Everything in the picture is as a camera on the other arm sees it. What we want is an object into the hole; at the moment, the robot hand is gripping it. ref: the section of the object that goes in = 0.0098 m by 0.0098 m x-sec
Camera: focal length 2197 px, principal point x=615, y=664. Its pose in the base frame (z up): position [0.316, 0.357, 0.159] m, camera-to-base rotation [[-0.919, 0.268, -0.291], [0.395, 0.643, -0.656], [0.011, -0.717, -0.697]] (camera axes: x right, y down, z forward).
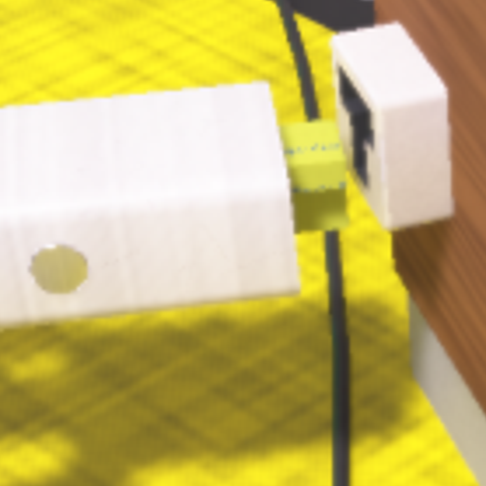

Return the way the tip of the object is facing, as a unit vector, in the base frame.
[-0.98, 0.20, 0.00]
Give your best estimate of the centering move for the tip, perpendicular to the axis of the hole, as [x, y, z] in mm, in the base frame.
[0.0, 0.1, 5.3]
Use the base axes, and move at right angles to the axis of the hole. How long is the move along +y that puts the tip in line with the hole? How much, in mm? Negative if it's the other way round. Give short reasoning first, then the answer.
Move down in the image ≈ -4.5 mm, along [0.00, 0.53, -0.85]
Move farther from the camera ≈ -2.9 mm, along [0.00, -0.85, -0.53]
y: -4.5 × 0.53 + -2.9 × -0.85 = 0.1 mm
Answer: 0.1
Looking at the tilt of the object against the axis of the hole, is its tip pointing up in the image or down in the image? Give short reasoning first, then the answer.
Tip at x=344, y=180
30 mm back along its center line: x=66, y=210
If it were straight, that would be at x=73, y=238
The difference has a component of 29.0 px up in the image
At about 9.67 px/mm, that's 29.0 / 9.67 = 3.0 mm
Its back end leans asin(3.0 / 30) = 6° that way, so its tip points down in the image
Answer: down
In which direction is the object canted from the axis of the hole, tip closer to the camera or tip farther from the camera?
closer
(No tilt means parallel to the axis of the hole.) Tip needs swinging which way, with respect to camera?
Away from the camera.
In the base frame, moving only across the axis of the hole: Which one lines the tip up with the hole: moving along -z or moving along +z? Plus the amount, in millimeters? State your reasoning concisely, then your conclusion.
Move down in the image ≈ -4.5 mm, along [0.00, 0.53, -0.85]
Move farther from the camera ≈ -2.9 mm, along [0.00, -0.85, -0.53]
z: -4.5 × -0.85 + -2.9 × -0.53 = 5.4 mm
Answer: 5.4 mm +z
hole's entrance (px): x=358, y=134
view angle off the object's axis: 86°
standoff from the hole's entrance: 1.9 mm
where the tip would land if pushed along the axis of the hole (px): x=361, y=176
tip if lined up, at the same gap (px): x=340, y=137
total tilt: 11°
